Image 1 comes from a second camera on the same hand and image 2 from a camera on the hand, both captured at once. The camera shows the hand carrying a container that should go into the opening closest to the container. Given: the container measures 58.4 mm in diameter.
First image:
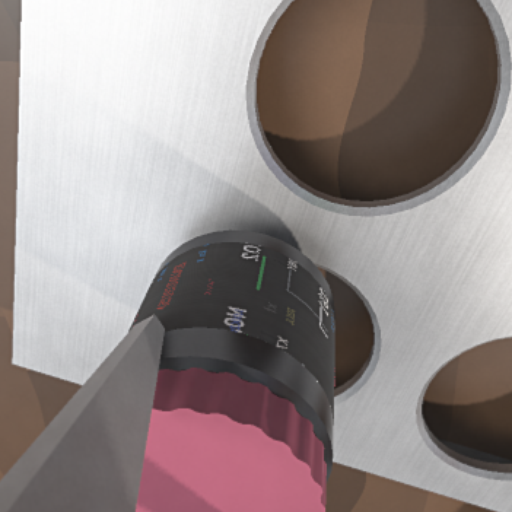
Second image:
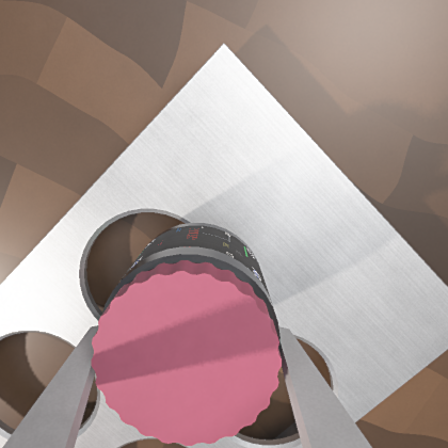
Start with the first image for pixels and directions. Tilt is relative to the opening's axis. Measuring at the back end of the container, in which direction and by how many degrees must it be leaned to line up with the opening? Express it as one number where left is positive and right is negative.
+2°

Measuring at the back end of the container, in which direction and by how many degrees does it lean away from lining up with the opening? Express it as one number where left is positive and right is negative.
-2°

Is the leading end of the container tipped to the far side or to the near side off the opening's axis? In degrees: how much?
1 deg to the near side

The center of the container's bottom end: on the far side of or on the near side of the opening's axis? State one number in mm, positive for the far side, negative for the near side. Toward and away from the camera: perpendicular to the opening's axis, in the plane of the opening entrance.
-18

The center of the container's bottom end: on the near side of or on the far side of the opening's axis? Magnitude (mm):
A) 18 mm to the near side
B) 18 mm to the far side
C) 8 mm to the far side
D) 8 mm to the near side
A
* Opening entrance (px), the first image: (281, 342)
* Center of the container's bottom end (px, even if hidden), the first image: (241, 309)
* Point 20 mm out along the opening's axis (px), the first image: (274, 379)
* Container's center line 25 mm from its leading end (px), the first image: (229, 360)
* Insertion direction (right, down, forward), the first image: [0.18, -0.56, 0.81]
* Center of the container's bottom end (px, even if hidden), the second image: (197, 285)
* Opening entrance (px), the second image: (149, 278)
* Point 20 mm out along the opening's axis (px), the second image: (143, 292)
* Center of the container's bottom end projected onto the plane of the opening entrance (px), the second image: (197, 278)
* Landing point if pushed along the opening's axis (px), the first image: (246, 291)
